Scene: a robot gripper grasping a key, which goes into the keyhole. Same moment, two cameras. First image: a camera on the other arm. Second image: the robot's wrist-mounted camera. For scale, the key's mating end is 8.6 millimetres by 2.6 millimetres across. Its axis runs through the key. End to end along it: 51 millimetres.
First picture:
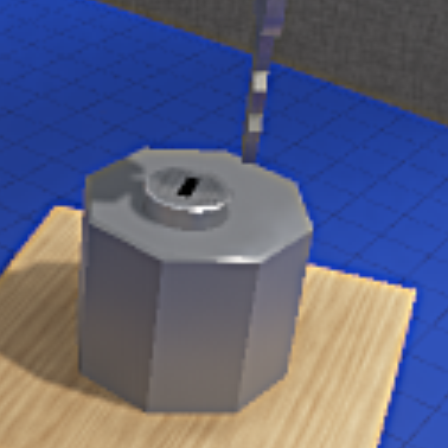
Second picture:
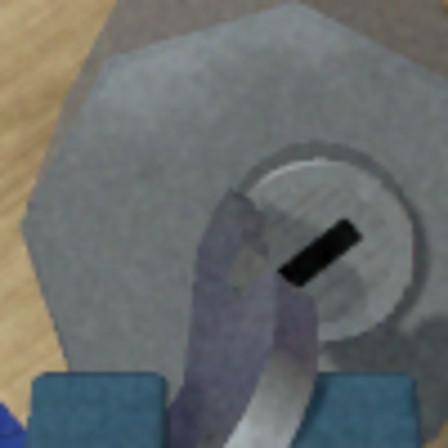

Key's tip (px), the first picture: (248, 161)
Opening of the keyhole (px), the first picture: (188, 187)
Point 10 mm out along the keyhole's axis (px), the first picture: (193, 146)
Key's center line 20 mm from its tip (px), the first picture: (259, 76)
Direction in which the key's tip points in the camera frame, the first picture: [-0.08, 0.82, 0.56]
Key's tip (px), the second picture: (234, 204)
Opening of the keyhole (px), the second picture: (320, 253)
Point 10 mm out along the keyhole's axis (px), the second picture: (323, 298)
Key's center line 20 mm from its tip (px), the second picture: (229, 298)
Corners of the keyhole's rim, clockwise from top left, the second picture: (276, 269), (345, 215), (364, 237), (295, 292)
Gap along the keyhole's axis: 8.9 mm
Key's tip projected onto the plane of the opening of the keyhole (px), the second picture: (236, 170)
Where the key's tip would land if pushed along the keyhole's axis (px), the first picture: (243, 197)

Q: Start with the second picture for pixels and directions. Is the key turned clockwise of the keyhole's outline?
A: No.

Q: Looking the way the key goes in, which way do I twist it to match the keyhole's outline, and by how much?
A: Clockwise, 18°

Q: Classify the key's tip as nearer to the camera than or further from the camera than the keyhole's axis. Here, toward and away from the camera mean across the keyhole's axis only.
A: Nearer

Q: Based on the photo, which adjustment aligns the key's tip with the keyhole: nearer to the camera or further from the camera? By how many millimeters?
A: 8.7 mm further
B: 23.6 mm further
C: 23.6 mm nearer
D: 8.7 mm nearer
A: A
